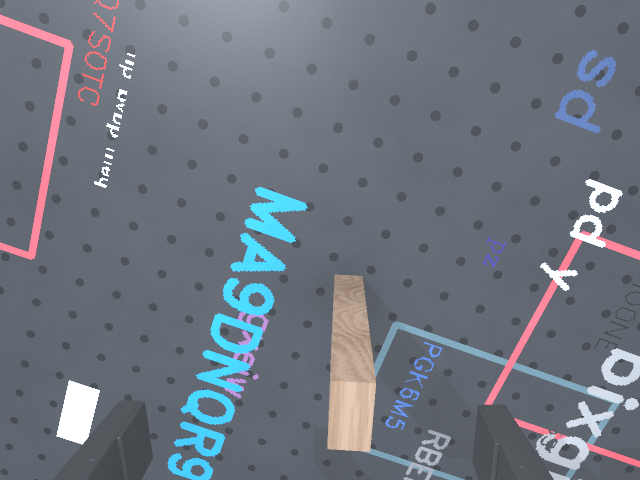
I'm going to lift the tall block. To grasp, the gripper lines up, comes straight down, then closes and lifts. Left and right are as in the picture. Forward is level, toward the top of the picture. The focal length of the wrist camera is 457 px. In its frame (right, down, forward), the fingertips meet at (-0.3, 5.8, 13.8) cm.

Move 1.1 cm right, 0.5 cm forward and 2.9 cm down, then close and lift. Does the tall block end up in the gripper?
Yes.

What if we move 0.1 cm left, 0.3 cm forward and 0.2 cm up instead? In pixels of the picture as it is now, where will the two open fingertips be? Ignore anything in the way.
(143, 424) and (474, 429)

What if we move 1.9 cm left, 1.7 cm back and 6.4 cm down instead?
(169, 364) and (387, 365)

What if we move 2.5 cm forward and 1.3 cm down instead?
(157, 335) and (470, 336)

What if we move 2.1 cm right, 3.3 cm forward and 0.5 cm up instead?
(203, 342) and (571, 344)
